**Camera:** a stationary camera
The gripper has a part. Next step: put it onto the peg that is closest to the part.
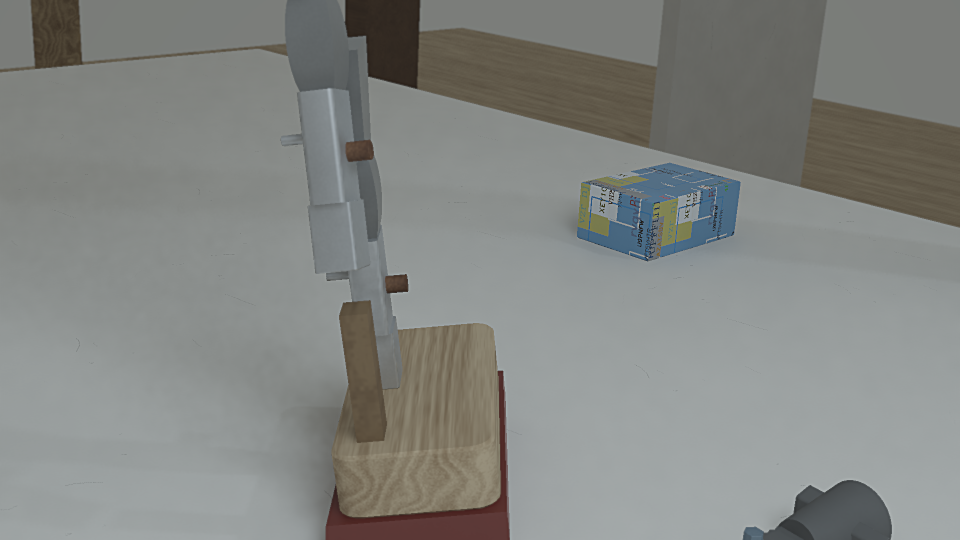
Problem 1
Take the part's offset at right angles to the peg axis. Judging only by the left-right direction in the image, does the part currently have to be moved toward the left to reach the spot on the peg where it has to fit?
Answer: No
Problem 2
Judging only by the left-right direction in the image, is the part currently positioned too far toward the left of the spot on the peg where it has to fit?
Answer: Yes
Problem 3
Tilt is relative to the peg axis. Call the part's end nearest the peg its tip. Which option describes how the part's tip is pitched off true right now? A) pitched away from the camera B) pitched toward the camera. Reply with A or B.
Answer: B
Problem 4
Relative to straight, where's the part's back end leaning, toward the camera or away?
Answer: It's leaning away from the camera.
